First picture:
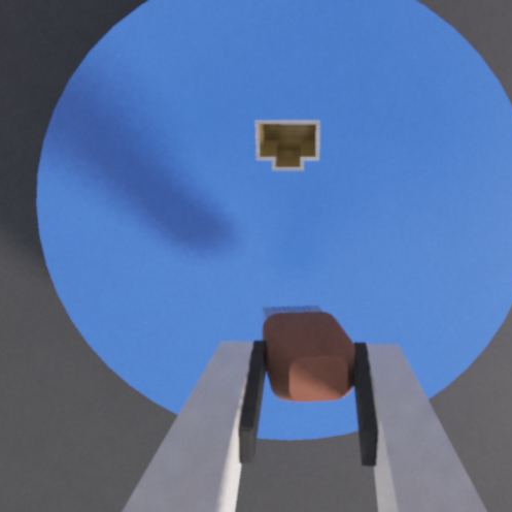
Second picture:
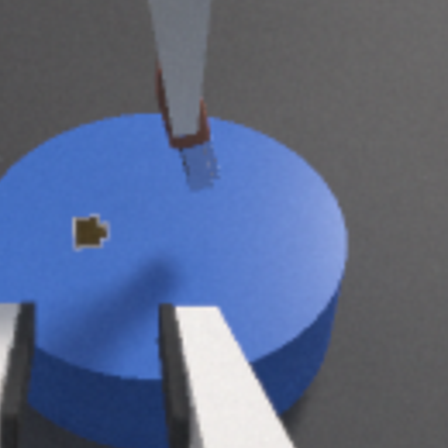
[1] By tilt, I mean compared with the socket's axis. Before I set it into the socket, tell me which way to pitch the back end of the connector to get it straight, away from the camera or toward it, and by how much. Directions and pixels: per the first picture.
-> Away from the camera by 13°
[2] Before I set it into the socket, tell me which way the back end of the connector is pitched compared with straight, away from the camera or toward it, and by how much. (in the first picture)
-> Toward the camera by 13°
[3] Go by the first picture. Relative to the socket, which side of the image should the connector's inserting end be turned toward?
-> Right
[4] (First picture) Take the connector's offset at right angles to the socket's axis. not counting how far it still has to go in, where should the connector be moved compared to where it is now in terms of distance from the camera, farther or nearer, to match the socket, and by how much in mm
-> nearer, 33.1 mm
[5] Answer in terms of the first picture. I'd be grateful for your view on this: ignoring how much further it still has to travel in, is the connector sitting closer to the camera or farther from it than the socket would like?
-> farther
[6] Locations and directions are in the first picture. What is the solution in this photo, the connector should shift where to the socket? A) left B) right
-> A
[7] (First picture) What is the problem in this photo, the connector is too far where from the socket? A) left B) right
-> B
